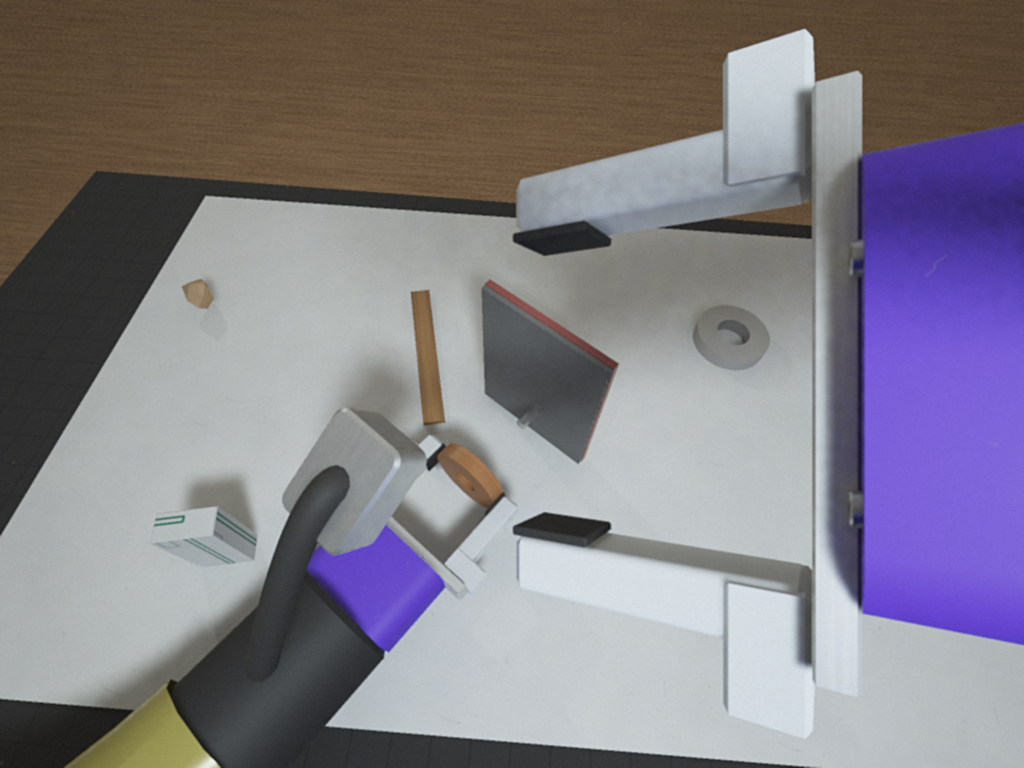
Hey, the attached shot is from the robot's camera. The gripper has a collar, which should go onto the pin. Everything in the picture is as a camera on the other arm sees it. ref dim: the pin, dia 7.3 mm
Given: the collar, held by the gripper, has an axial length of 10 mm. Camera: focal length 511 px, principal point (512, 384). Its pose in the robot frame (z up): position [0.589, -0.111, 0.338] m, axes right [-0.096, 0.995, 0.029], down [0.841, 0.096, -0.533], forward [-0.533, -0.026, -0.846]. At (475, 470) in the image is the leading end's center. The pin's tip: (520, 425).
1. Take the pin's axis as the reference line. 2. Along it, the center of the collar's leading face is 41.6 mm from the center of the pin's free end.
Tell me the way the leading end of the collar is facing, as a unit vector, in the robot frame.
[-0.82, 0.57, 0.00]
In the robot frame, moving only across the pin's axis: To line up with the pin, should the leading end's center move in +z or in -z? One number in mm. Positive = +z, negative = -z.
3.4
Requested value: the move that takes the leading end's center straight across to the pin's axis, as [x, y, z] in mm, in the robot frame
[1.2, 1.7, 3.4]
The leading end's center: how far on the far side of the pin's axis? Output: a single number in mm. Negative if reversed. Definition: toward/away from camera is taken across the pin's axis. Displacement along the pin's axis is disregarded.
3.9
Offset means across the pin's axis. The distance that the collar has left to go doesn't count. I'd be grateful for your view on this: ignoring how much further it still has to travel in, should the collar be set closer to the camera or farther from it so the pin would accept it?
closer
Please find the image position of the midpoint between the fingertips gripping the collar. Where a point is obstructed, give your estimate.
(473, 471)
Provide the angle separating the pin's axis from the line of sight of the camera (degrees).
67.6°
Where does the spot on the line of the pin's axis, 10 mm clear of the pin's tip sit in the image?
(510, 435)
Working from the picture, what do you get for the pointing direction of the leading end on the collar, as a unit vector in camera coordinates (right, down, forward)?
[0.64, -0.64, 0.42]
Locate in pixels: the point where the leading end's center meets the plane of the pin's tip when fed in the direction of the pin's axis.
(517, 426)
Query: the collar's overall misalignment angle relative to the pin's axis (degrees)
0.1°
